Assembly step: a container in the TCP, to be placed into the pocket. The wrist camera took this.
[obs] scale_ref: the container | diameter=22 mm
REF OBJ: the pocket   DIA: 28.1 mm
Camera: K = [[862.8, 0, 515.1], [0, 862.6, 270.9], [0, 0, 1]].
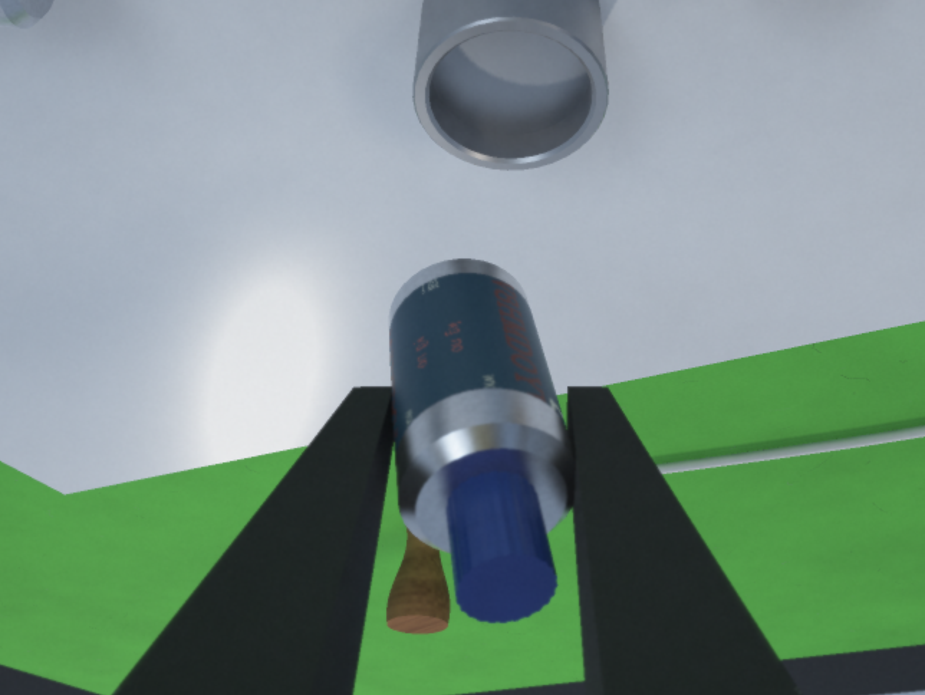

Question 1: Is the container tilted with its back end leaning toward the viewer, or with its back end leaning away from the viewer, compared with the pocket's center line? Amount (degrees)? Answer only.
Toward, 20 degrees
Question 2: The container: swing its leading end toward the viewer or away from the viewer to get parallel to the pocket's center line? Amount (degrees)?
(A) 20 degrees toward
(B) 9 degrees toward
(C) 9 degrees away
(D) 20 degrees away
A
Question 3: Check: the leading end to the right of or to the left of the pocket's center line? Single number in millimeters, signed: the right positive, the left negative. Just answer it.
-8
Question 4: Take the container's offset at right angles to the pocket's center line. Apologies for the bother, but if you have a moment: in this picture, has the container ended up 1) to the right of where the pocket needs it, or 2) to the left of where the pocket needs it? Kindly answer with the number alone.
2
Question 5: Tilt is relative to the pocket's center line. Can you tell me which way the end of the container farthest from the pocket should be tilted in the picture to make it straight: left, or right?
Left
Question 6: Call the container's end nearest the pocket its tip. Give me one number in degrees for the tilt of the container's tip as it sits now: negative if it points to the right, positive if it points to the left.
+8°
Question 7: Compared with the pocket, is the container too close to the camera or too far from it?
Too far
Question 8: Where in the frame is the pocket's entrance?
(510, 102)
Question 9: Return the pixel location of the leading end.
(458, 312)
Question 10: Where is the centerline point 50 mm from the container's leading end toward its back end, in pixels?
(503, 568)
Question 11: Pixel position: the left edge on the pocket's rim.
(429, 98)
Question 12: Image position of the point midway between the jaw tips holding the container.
(481, 400)
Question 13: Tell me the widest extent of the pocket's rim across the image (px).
163 px
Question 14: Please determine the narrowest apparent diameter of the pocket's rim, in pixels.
127 px
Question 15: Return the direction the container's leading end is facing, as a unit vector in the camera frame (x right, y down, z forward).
[-0.15, -0.52, 0.84]
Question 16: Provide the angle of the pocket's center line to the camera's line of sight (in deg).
40 degrees
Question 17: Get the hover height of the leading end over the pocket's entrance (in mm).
36 mm
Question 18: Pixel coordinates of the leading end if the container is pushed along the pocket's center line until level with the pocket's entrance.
(466, 155)
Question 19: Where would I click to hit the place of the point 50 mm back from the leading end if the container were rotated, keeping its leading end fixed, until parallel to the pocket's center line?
(441, 645)
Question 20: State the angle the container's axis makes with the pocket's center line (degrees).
22 degrees
